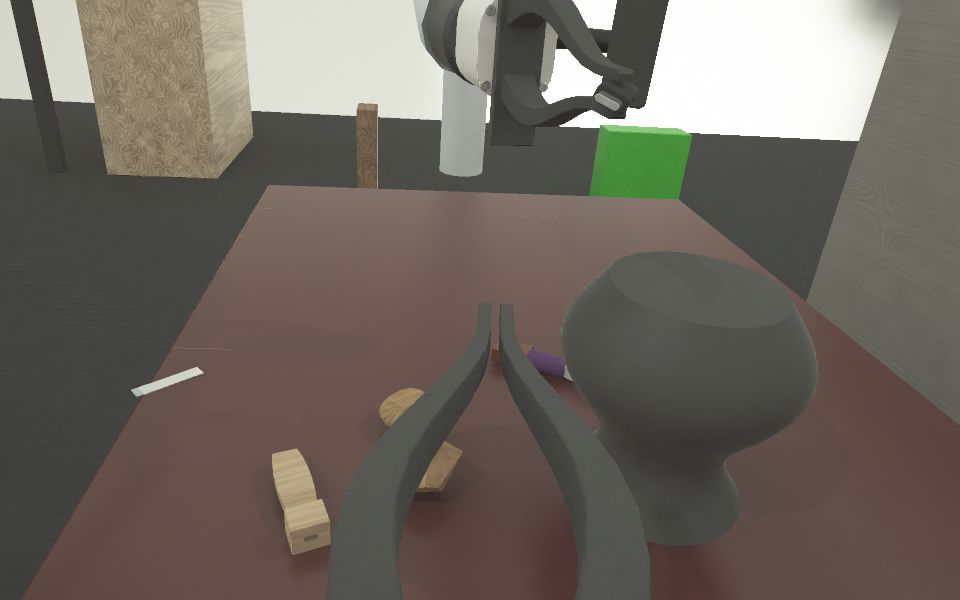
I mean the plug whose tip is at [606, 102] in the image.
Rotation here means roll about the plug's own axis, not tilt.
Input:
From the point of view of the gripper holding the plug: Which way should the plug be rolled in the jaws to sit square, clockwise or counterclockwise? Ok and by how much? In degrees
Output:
clockwise, 20°
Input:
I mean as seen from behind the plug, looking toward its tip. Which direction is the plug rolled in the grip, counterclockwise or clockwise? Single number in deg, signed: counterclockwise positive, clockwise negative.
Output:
20
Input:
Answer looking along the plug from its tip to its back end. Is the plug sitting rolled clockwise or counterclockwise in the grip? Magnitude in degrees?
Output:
clockwise, 20°
